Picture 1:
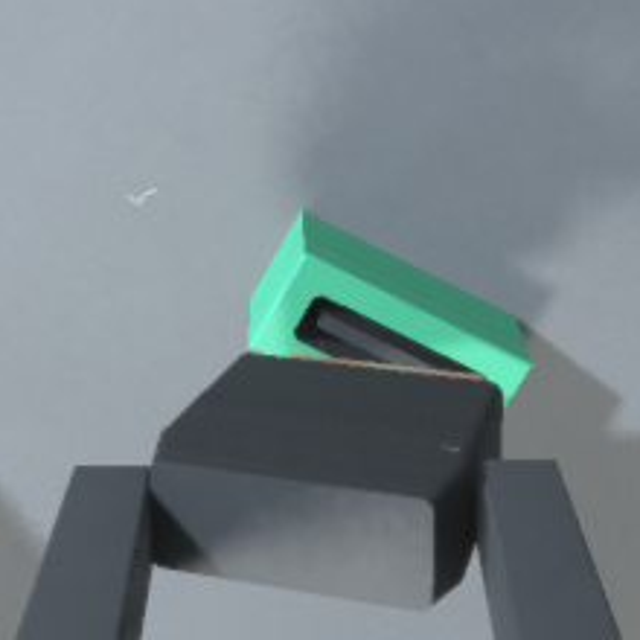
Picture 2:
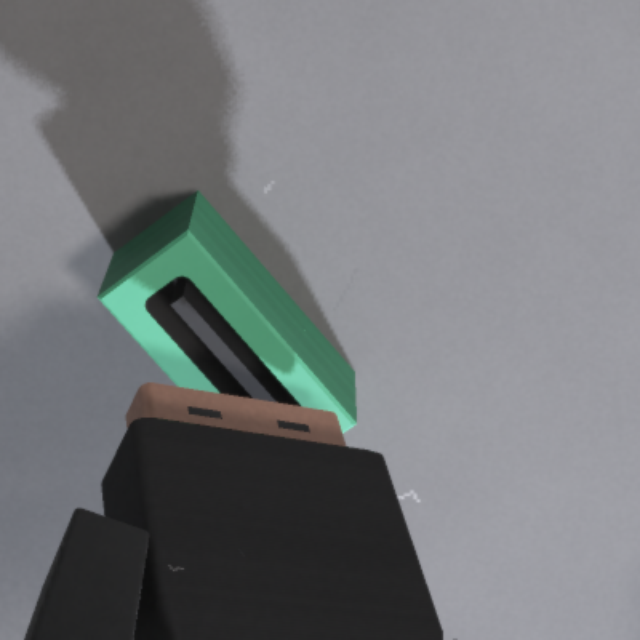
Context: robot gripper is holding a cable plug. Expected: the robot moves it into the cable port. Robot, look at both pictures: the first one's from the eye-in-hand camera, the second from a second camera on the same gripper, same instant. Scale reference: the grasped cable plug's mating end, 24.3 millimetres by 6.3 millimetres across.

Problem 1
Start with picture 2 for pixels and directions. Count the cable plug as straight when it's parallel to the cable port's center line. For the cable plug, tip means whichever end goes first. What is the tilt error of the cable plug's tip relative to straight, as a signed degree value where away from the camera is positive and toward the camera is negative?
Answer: -15°
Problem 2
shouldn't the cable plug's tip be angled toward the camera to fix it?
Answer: no
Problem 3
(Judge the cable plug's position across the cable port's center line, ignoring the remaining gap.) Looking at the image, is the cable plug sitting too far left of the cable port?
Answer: No
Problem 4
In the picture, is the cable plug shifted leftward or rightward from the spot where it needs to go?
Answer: It's shifted rightward.
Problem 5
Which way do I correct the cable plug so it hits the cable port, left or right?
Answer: left
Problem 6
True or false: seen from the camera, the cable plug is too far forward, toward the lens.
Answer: False
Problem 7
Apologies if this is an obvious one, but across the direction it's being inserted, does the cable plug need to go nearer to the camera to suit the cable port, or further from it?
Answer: nearer
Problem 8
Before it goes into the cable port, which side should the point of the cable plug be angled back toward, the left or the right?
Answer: It should be angled back toward the right.
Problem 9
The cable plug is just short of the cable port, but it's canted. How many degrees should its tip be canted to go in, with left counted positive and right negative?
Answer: -15°
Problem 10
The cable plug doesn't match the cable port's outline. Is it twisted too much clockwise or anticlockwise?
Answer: anticlockwise
